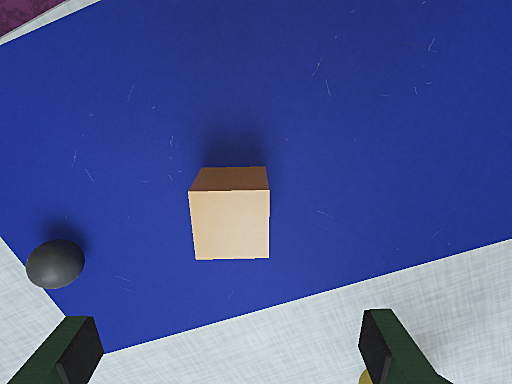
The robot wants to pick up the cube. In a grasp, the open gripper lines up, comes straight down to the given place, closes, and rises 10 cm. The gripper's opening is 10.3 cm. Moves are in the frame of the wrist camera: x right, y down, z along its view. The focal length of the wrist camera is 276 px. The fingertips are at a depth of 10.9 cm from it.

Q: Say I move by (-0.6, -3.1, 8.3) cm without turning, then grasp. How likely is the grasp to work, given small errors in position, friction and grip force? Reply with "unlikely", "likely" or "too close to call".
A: too close to call

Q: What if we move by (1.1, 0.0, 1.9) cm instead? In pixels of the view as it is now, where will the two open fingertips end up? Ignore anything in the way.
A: (145, 313) and (367, 308)

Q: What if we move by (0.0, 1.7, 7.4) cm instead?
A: (163, 301) and (318, 297)
